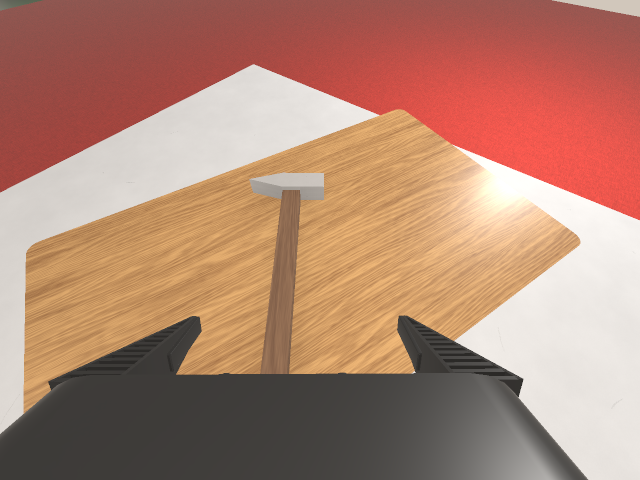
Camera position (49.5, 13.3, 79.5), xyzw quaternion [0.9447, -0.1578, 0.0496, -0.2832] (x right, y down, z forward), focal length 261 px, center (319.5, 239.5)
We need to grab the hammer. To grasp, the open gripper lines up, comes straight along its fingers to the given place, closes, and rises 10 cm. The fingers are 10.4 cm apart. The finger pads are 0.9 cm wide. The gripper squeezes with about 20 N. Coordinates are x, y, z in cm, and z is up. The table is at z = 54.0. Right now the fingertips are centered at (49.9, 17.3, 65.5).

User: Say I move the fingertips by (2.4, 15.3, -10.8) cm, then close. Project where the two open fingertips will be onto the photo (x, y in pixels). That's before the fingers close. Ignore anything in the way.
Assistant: (243, 220) and (331, 220)

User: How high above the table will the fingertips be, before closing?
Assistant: 0.7 cm

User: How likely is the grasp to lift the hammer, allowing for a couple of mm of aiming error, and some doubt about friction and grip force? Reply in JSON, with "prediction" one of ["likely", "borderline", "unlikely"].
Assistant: {"prediction": "likely"}
